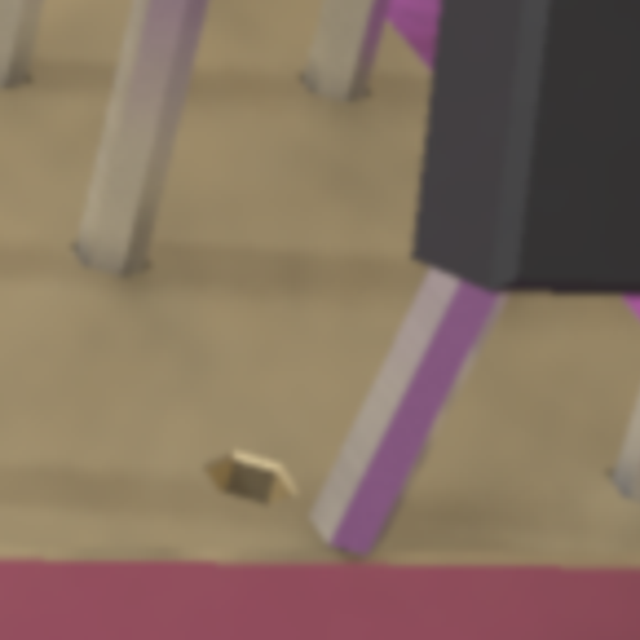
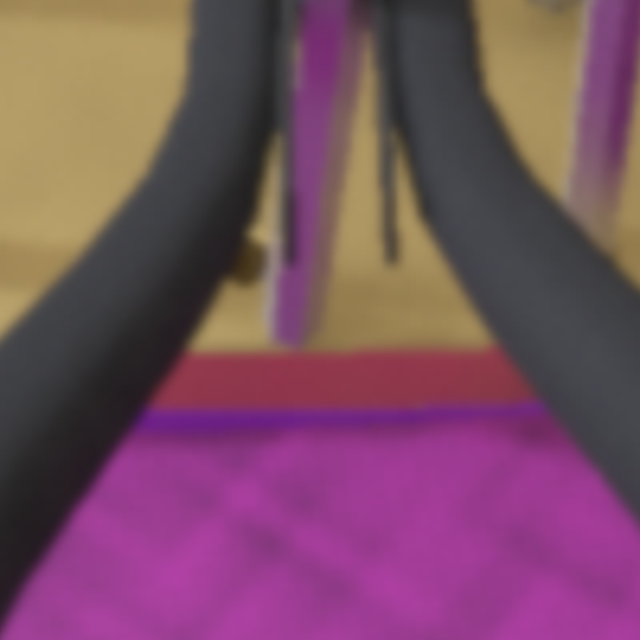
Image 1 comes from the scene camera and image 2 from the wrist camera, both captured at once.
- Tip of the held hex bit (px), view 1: (345, 530)
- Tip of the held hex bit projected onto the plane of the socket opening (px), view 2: (292, 326)
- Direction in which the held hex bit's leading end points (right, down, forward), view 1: [-0.22, 0.76, 0.61]
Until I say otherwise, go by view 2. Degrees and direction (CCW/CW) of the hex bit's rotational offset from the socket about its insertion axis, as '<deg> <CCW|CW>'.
13 CCW
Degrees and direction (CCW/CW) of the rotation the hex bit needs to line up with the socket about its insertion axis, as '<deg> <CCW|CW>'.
13 CW
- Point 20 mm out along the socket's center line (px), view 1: (319, 218)
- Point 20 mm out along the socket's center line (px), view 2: (235, 126)
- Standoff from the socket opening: 0.0006 m
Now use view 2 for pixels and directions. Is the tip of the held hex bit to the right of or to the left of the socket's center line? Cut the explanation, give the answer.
Right
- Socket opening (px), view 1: (249, 478)
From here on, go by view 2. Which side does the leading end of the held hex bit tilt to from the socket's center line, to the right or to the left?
Left
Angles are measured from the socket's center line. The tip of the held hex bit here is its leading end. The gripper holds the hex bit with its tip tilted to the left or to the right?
The tip is tilted to the left.
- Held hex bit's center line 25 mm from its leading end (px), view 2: (306, 209)
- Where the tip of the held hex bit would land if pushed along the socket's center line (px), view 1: (343, 537)
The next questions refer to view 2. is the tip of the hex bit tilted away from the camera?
yes
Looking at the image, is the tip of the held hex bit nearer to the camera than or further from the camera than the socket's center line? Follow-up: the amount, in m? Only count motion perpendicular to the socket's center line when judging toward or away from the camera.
0.0073 m nearer
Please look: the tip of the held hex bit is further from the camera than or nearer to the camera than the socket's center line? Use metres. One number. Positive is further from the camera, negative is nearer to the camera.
-0.0073
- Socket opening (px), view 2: (245, 258)
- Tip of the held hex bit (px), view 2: (292, 323)
